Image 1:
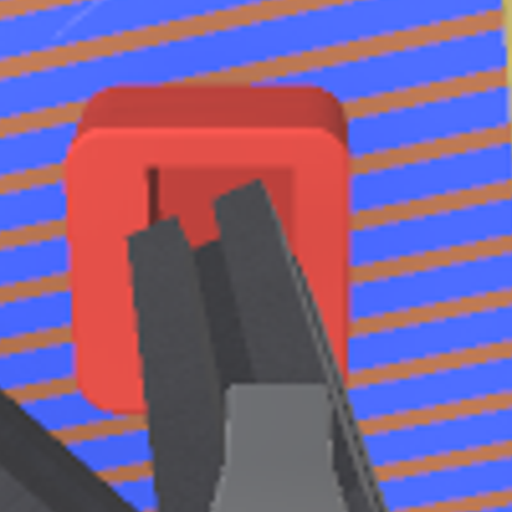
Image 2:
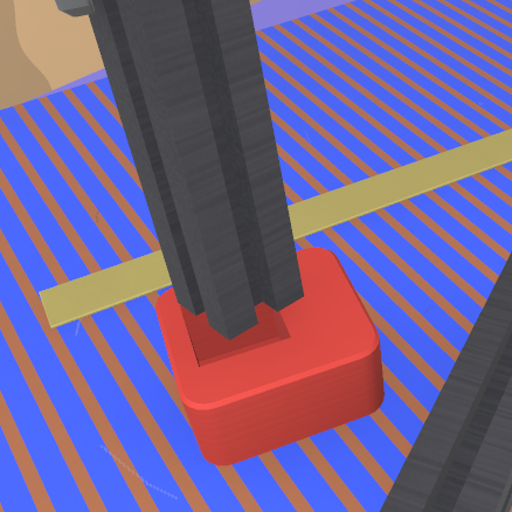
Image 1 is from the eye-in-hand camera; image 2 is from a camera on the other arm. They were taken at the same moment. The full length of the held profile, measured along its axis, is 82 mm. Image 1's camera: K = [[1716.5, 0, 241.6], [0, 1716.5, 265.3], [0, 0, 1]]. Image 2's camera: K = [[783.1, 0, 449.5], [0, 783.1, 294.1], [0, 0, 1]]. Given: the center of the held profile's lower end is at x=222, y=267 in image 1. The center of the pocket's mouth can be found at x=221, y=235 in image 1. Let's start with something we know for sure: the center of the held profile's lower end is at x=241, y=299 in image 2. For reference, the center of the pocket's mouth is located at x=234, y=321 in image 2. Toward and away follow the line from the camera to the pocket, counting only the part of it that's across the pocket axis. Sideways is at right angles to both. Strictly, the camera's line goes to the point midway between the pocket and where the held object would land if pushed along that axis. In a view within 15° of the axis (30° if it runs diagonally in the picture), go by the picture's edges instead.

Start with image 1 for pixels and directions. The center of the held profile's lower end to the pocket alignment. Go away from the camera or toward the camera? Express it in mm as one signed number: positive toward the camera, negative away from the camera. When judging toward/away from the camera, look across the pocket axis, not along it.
2.6
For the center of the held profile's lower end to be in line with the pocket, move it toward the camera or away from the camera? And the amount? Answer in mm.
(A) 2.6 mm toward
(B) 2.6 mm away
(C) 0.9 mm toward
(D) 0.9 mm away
A
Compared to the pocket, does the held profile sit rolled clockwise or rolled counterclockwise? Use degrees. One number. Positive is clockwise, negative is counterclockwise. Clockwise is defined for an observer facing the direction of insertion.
-22
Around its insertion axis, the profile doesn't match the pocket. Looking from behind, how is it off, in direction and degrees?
Counter-clockwise by 22°
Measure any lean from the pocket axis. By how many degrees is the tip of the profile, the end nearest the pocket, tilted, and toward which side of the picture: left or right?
8° to the left
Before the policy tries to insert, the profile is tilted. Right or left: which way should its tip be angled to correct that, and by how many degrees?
Right, 8 degrees
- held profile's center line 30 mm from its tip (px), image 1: x=245, y=364
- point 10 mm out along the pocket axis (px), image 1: x=218, y=262
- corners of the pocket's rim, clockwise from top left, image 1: x=146, y=166, x=294, y=166, x=294, y=301, x=151, y=301
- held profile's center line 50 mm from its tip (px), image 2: x=188, y=85
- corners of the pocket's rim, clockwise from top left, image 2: x=179, y=305, x=266, y=280, x=291, y=337, x=198, y=367
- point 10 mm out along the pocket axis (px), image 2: x=225, y=289
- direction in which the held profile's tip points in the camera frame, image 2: [0.04, 0.80, 0.61]
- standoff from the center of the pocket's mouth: 5.6 mm
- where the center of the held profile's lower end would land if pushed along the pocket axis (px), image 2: x=245, y=316
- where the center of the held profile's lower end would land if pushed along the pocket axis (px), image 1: x=223, y=252
